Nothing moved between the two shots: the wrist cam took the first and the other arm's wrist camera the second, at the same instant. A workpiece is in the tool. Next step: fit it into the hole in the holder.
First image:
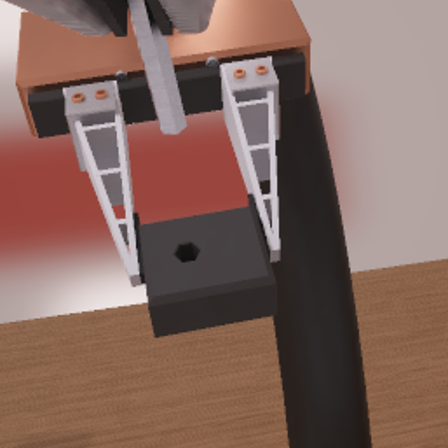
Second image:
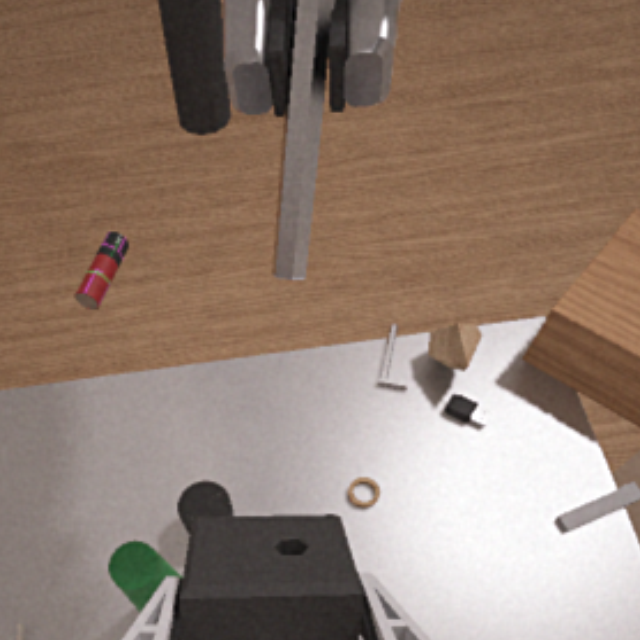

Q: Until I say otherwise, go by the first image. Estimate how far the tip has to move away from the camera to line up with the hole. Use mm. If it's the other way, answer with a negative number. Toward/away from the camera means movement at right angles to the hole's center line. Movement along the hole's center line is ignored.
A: 8.4
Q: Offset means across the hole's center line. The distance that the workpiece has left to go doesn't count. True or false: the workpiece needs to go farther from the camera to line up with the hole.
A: True
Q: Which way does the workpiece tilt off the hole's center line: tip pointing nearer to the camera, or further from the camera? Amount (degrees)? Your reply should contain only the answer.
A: 0°
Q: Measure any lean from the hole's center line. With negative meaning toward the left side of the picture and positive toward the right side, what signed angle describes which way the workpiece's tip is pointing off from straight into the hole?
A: +5°
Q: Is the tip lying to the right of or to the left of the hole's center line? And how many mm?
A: right, 0.8 mm
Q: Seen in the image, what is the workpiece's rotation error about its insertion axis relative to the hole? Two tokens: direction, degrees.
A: clockwise 21
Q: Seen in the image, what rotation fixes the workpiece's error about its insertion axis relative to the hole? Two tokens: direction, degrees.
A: anticlockwise 21
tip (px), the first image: (173, 127)
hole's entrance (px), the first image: (187, 251)
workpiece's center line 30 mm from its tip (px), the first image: (143, 9)
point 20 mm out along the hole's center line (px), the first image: (180, 201)
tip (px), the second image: (288, 277)
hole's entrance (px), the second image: (291, 545)
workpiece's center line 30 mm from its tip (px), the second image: (306, 76)
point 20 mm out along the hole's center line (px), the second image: (292, 458)
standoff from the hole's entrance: 51.9 mm
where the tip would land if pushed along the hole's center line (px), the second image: (286, 525)
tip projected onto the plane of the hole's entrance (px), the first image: (193, 275)
